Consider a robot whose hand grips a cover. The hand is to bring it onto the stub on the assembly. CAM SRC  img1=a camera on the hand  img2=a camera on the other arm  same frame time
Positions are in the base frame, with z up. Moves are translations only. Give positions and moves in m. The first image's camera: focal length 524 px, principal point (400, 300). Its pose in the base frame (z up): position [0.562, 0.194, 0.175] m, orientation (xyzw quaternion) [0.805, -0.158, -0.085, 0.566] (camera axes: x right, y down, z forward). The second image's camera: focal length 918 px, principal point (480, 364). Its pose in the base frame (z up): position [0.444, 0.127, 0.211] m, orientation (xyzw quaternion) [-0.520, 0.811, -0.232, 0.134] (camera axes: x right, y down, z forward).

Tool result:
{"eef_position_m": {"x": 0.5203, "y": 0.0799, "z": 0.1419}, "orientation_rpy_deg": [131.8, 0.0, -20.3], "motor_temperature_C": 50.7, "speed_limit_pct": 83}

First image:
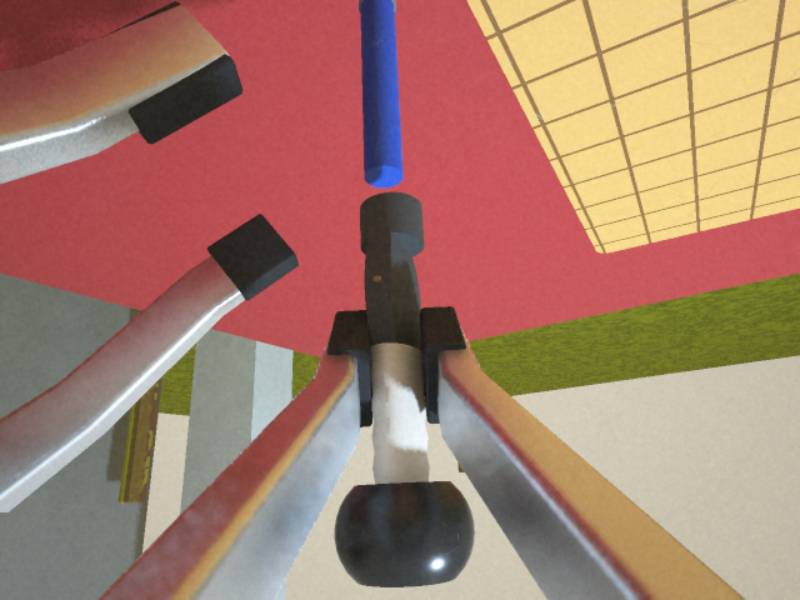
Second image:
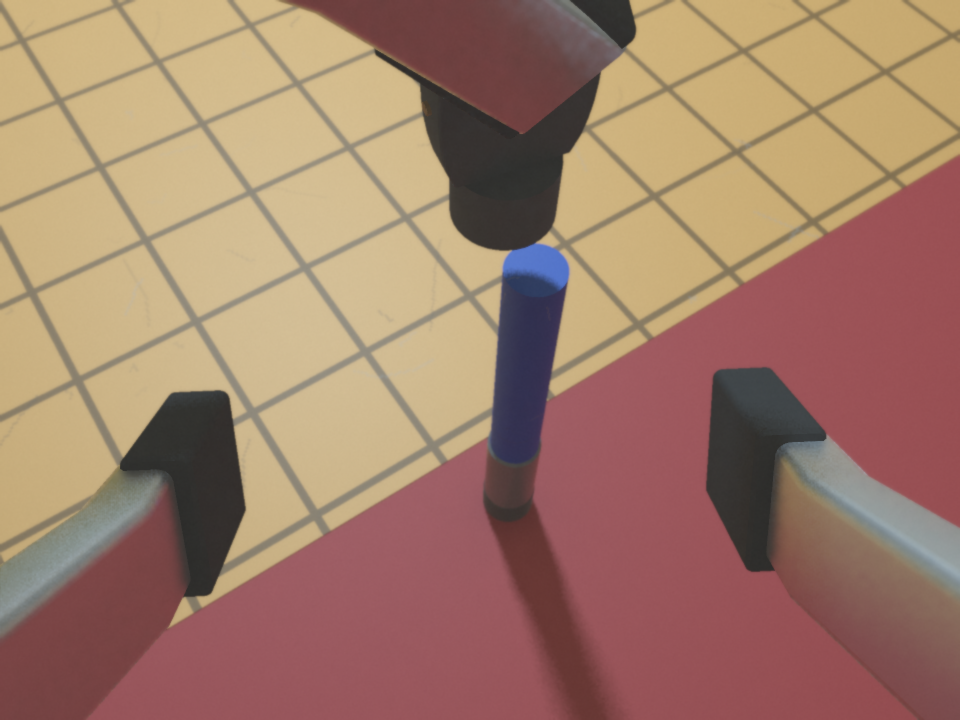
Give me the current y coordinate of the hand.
0.0799 m

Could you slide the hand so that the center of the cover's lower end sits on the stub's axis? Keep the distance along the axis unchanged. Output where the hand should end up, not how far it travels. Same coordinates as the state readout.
{"x": 0.5168, "y": 0.0750, "z": 0.1419}

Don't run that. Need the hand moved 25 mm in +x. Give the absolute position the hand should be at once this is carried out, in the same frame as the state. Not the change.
{"x": 0.5453, "y": 0.0799, "z": 0.1419}
